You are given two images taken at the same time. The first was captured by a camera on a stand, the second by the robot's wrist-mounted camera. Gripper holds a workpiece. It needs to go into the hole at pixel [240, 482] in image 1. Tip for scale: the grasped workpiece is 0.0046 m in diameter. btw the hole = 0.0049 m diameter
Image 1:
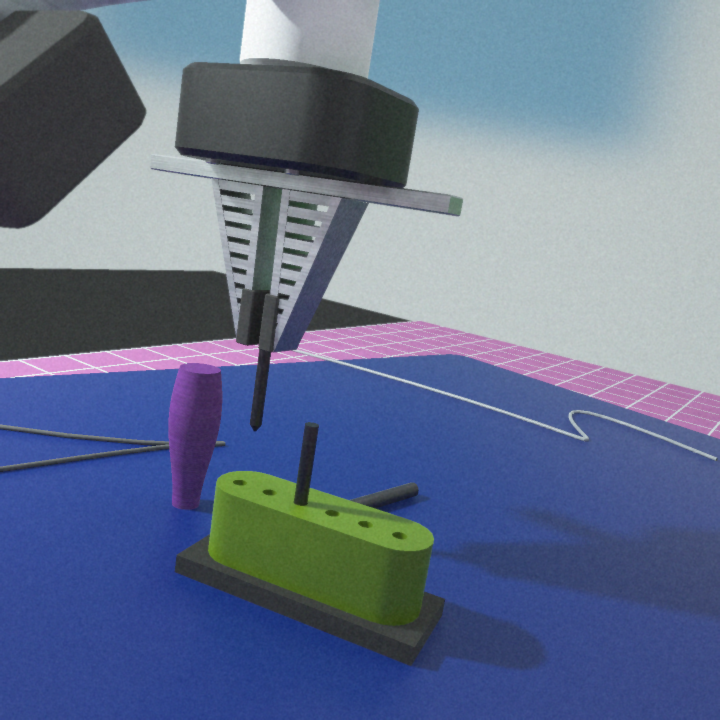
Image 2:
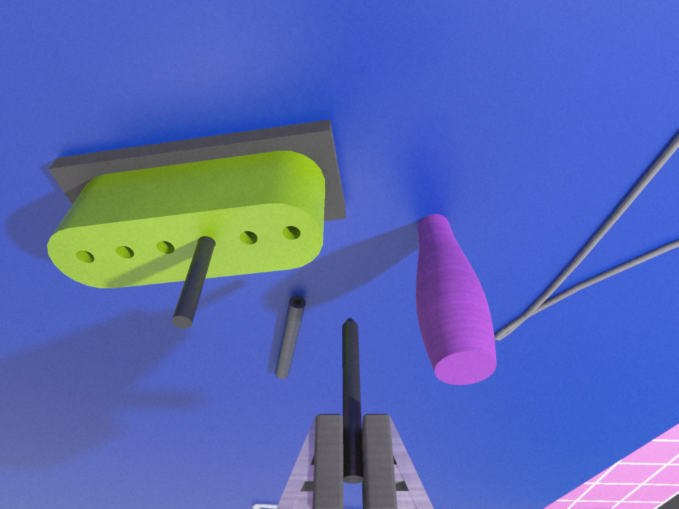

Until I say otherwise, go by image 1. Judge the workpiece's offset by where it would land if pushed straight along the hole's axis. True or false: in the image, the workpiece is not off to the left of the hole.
True
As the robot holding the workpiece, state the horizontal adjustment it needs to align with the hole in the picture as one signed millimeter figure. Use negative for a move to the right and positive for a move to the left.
+2.9 mm
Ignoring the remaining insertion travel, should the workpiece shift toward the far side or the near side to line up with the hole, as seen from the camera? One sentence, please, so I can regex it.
It should shift toward the near side.
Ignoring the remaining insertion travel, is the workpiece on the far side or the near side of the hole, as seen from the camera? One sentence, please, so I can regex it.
It is on the far side.
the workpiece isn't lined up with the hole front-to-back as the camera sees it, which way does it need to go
forward, toward the camera
